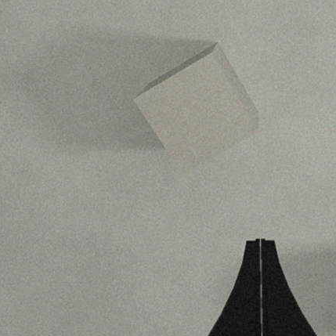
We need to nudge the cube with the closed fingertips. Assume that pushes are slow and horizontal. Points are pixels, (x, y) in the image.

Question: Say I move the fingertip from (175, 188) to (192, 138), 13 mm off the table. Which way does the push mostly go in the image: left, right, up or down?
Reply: up

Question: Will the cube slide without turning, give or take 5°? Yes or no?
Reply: Yes
